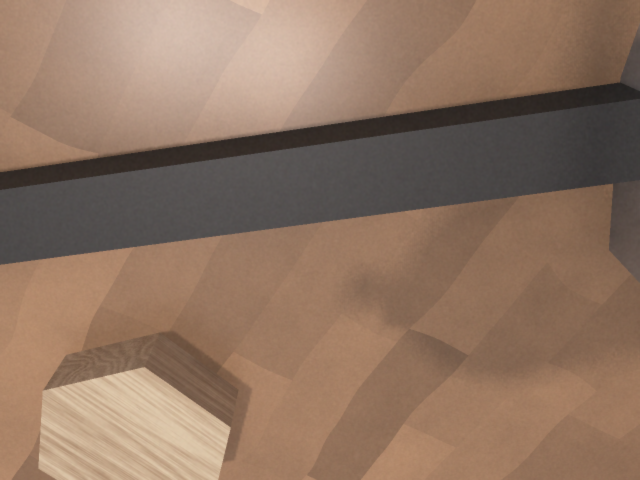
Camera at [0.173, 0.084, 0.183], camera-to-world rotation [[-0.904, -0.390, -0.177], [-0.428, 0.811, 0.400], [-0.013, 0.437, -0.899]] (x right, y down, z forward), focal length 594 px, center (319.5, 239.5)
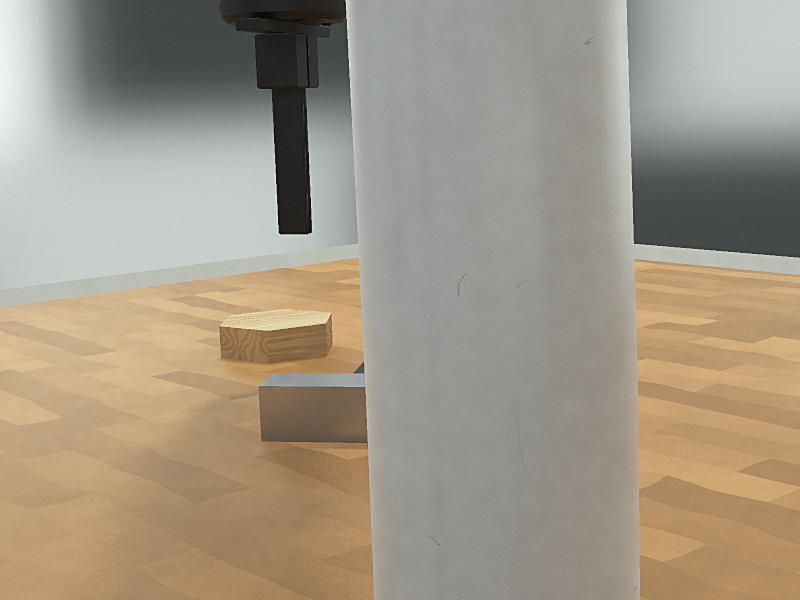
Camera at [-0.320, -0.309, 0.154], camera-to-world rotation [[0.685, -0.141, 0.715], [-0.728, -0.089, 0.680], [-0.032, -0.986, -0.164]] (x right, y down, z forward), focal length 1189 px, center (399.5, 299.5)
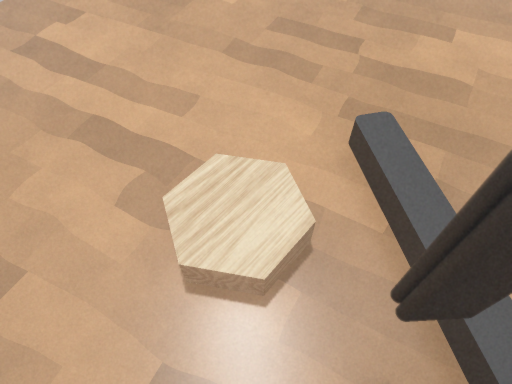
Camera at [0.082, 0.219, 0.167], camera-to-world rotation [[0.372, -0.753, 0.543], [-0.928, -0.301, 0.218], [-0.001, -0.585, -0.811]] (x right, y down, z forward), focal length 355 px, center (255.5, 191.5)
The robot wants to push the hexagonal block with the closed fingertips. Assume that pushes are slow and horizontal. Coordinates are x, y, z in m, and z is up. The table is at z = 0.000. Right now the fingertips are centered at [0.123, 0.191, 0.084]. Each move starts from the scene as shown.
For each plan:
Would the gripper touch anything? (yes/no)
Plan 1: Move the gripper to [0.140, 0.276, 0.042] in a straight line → no
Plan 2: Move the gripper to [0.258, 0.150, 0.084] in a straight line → no
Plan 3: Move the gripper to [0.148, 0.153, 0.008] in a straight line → yes
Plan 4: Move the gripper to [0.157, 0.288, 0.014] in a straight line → yes
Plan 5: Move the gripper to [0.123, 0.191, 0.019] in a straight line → no
